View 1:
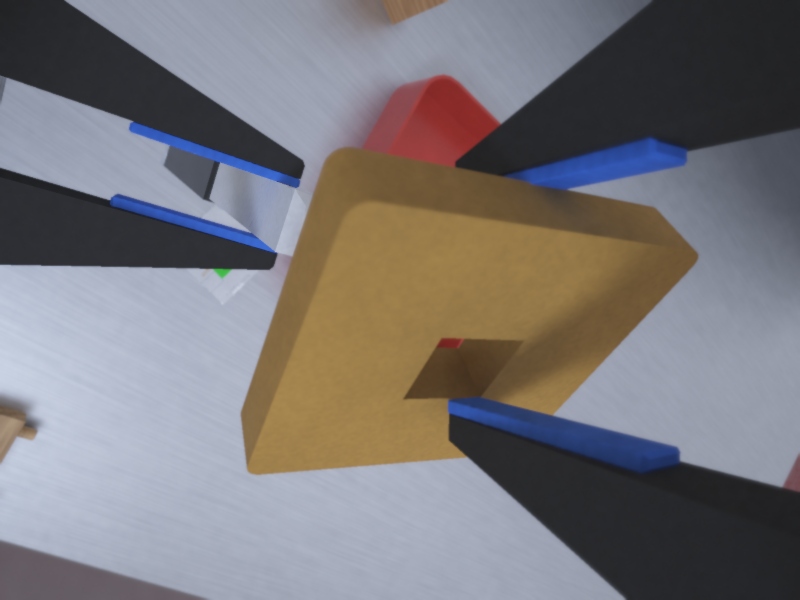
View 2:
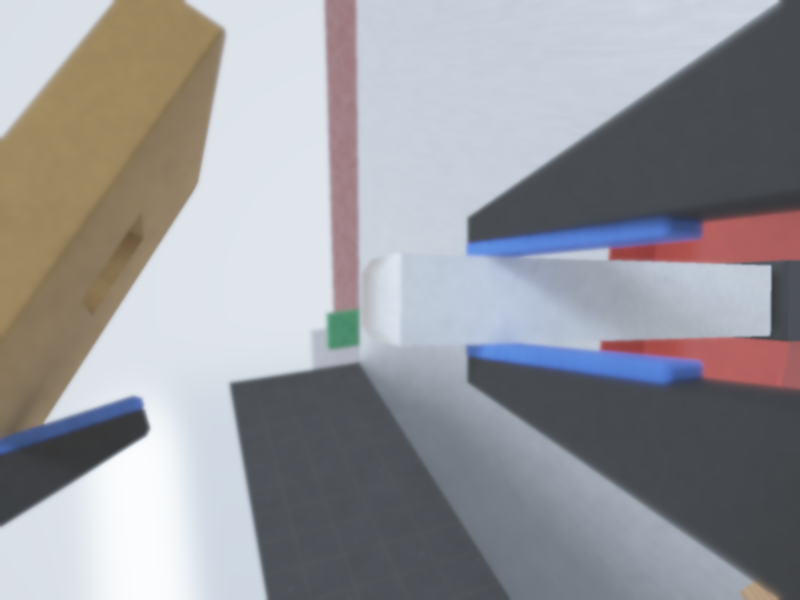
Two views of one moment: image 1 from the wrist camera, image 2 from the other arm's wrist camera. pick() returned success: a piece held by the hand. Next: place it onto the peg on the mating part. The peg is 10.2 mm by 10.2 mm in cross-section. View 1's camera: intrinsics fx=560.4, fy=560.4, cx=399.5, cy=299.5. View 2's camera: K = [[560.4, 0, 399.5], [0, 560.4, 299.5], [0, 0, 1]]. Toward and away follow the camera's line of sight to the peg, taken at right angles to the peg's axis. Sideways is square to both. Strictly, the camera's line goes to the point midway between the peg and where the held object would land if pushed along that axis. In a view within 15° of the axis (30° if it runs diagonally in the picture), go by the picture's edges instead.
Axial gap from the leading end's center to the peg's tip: 27.5 mm

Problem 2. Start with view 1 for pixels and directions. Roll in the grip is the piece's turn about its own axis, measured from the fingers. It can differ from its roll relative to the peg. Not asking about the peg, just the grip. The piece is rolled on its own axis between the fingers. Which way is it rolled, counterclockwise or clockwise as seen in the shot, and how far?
Clockwise, 3°
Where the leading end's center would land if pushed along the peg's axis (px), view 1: (353, 265)
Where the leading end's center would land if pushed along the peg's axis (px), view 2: (351, 271)
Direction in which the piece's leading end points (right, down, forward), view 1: [-0.28, -0.72, 0.64]
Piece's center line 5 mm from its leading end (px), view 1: (453, 349)
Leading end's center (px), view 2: (115, 266)
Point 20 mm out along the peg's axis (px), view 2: (187, 299)

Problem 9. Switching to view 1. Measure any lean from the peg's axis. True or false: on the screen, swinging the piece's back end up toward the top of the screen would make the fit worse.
False
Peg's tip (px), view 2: (369, 299)
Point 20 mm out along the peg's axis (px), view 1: (371, 262)

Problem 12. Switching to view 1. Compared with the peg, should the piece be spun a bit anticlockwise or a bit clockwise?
clockwise

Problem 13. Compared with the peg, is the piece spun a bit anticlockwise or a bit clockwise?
anticlockwise
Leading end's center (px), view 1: (440, 318)
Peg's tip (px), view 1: (318, 232)

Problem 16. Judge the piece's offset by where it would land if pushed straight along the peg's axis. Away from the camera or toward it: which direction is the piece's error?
Away from the camera.

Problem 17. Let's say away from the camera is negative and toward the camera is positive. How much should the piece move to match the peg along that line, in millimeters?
+8.4 mm
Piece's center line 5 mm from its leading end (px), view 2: (71, 243)
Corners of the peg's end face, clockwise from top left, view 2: (362, 272), (379, 270), (378, 328), (361, 325)
